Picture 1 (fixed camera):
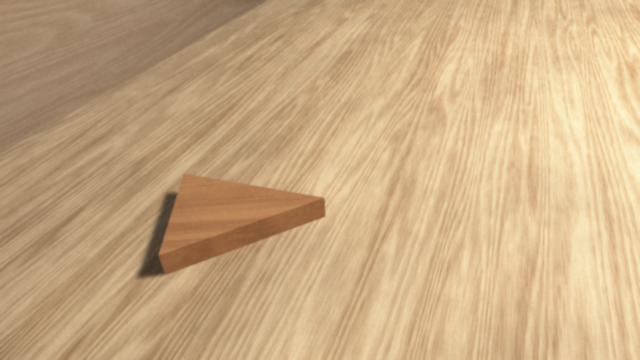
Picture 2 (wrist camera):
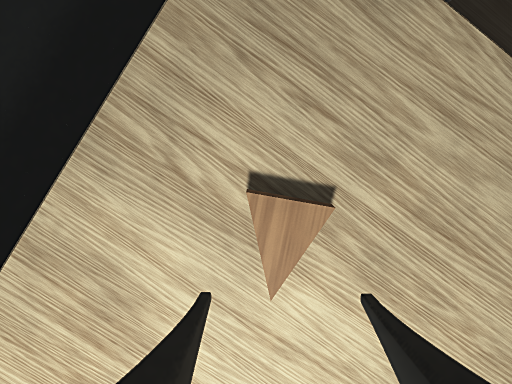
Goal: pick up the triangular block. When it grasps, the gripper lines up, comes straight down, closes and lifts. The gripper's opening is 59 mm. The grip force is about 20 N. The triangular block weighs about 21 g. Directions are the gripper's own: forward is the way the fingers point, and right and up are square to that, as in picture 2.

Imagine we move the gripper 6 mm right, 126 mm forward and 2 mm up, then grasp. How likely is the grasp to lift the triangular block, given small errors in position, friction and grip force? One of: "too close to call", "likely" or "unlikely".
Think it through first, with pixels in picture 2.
Open fingertips: (243, 214) and (320, 215)
Their height above the table: 2 mm
Way in: a finger hits the triangular block at (323, 216).
Answer: unlikely
